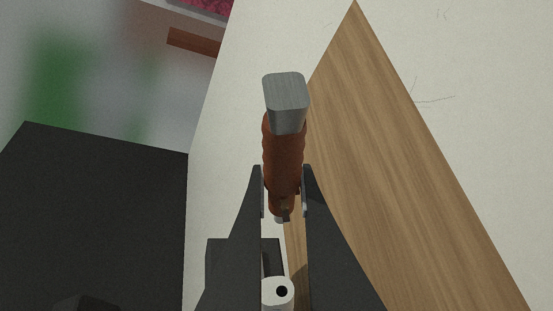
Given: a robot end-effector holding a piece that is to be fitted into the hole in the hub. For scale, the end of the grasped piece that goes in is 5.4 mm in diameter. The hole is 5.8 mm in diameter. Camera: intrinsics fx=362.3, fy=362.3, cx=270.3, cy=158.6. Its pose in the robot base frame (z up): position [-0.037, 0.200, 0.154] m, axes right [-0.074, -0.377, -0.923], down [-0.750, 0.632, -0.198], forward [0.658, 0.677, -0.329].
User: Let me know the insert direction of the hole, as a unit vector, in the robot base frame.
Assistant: [0.00, 0.91, -0.41]
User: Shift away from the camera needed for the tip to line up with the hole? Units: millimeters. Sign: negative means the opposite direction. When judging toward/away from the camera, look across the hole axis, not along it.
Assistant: -1.4
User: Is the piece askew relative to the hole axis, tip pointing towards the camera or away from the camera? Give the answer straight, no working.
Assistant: Away
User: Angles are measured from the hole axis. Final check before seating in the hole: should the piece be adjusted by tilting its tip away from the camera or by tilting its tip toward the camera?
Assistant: It should be adjusted by tilting its tip 4° toward the camera.
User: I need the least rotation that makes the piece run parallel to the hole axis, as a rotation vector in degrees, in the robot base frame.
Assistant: [-1, 2, 3]
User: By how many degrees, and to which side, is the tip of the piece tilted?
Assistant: 2° to the left
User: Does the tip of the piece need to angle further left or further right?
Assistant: Further right
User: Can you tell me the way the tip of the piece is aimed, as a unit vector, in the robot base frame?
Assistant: [0.06, 0.92, -0.38]
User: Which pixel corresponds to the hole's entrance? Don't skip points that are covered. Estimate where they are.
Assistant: (281, 291)
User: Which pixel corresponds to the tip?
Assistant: (280, 218)
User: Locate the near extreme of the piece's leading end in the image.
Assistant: (280, 224)
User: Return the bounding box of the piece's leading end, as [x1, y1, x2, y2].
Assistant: [273, 211, 287, 224]
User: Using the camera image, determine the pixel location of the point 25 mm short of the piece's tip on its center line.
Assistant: (282, 181)
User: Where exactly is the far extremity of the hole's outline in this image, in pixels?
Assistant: (281, 285)
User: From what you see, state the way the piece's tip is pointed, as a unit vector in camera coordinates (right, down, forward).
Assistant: [0.00, 0.61, 0.79]
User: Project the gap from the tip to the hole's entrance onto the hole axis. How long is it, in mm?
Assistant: 68.6 mm
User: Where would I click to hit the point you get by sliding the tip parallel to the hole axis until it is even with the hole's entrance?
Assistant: (282, 288)
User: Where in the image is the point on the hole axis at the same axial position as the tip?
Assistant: (280, 221)
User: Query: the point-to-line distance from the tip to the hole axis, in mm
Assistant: 1.4
